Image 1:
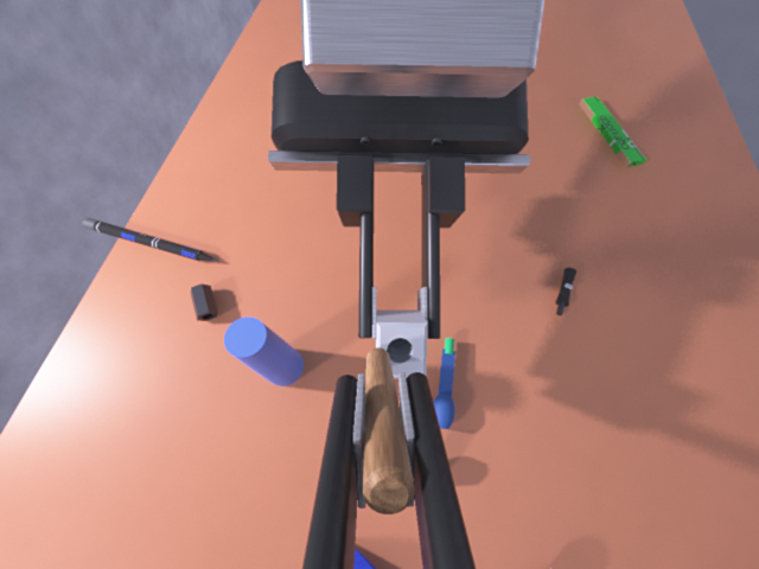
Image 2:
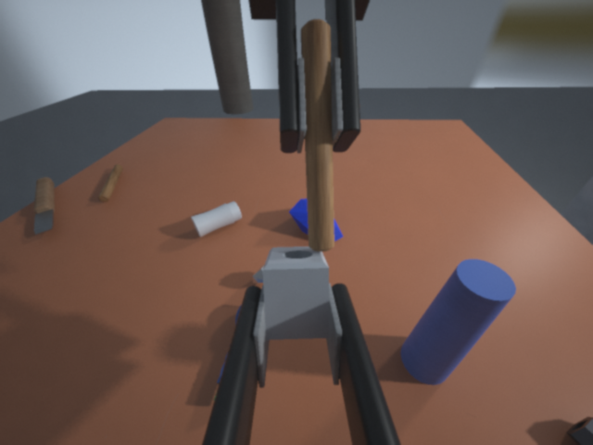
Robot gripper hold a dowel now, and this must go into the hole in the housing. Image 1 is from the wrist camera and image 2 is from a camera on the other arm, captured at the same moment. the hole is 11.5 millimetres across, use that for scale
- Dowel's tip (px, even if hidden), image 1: [378, 357]
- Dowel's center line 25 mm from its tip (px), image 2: [319, 185]
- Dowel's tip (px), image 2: [321, 249]
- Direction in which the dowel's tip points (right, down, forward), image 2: [0.05, 0.98, 0.18]
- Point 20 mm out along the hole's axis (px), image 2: [296, 202]
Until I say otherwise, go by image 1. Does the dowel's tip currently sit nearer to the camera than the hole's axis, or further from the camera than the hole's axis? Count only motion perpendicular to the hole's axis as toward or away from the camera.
Further
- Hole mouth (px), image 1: [399, 350]
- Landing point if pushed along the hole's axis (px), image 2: [321, 251]
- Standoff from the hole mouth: 1.0 mm
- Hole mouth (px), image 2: [297, 254]
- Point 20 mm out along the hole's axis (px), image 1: [403, 368]
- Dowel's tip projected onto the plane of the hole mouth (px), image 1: [378, 357]
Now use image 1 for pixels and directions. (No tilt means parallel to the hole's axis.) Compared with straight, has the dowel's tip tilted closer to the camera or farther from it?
Farther from the camera.
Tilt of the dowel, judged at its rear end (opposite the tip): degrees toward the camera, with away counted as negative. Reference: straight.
1.6°
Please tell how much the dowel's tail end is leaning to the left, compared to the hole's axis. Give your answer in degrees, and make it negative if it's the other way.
-1.4
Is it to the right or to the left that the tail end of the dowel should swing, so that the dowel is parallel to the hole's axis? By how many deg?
1.4° left
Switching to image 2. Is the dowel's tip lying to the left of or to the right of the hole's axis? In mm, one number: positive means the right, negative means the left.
9.3
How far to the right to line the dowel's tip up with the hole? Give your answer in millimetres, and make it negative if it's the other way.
-9.3
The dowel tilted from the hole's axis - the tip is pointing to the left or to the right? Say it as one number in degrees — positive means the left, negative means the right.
-1.0
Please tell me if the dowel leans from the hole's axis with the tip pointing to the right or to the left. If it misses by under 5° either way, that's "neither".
neither
